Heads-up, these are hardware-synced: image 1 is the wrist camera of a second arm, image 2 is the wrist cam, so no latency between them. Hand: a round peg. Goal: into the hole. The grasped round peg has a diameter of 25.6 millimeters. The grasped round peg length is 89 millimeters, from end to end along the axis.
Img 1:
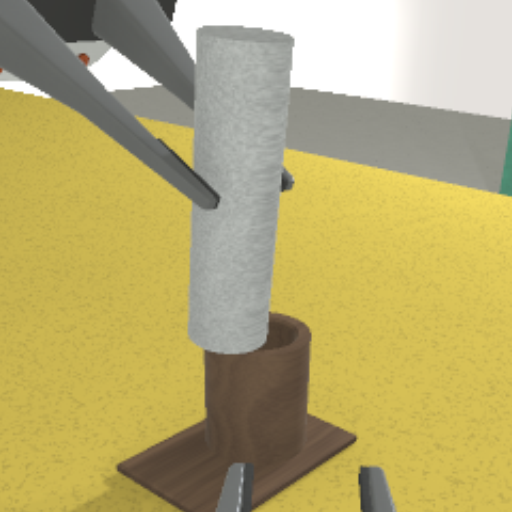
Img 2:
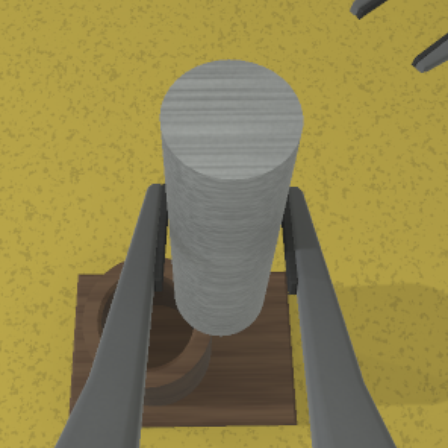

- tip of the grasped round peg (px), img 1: (227, 334)
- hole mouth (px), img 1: (257, 332)
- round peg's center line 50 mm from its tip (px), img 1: (236, 181)
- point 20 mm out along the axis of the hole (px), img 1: (258, 278)
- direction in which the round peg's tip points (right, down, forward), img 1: [-0.09, 0.83, 0.55]
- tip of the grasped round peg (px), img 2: (219, 291)
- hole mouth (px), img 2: (147, 318)
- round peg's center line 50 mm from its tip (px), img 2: (224, 213)
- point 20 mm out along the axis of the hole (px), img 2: (142, 301)
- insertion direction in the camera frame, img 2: [0.00, 0.46, 0.89]
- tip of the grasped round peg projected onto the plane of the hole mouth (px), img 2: (218, 298)
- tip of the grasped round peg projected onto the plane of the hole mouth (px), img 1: (227, 356)
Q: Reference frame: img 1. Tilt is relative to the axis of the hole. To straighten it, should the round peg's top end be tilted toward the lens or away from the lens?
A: Away from the lens, 4 degrees.
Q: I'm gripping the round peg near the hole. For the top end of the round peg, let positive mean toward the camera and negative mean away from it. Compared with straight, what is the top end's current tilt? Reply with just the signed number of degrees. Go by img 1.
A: 4
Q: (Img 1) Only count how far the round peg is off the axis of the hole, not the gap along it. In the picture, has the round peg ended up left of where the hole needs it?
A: Yes
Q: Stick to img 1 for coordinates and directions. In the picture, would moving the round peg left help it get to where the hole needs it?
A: No
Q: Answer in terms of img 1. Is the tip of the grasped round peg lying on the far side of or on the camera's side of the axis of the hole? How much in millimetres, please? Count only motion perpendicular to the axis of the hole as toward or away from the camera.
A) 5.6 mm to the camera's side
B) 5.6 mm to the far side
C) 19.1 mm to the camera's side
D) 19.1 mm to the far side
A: C
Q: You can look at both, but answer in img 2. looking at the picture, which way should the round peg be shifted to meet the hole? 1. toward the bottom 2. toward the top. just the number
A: 1
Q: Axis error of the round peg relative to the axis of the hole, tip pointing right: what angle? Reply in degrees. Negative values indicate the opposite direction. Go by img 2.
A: 0
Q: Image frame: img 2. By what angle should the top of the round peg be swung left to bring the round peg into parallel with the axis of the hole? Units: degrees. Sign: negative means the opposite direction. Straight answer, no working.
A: 0
